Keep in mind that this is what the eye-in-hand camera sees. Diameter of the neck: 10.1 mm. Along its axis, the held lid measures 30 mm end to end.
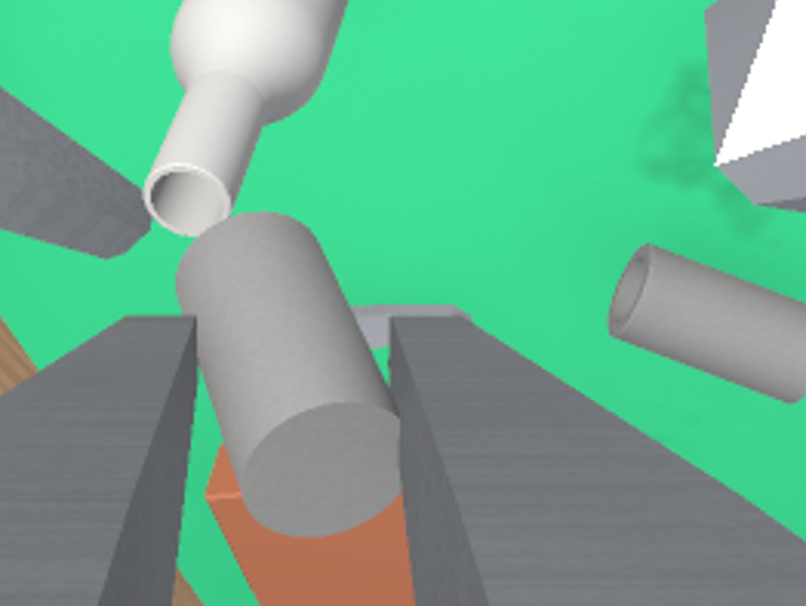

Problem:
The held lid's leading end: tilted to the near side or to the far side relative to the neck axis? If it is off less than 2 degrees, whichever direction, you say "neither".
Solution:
far side

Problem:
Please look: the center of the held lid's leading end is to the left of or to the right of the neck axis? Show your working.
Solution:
Leading end at (249, 274), neck at (186, 202)
Gap along the axis ≈ 12.0 mm
Pushed straight on, it lands at (273, 204)
Its miss has a component of 81.8 px right
Scale that way ≈ 9.11 px/mm
Offset = 81.8 / 9.11 = 9.0 mm
So: right

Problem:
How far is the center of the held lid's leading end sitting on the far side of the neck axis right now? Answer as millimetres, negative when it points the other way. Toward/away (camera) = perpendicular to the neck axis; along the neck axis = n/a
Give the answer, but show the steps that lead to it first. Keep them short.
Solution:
Leading end at (249, 274), neck at (186, 202)
Gap along the axis ≈ 12.0 mm
Pushed straight on, it lands at (273, 204)
Its miss has a component of 27.5 px to the near side
Scale that way ≈ 7.01 px/mm
Offset = 27.5 / 7.01 = 3.9 mm
So: -3.9

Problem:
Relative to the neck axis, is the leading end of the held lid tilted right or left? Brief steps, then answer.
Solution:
Leading end at (249, 274)
30 mm back along its center line: (328, 469)
If it were straight, that would be at (177, 489)
The difference has a component of 132.8 px right
At about 11.33 px/mm, that's 132.8 / 11.33 = 11.7 mm
Its rear end leans asin(11.7 / 30) = 23° that way, so its leading end points left
So: left

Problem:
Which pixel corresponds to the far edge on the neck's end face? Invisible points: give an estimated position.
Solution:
(175, 234)

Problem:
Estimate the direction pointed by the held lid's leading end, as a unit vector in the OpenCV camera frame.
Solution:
[-0.25, -0.57, 0.78]
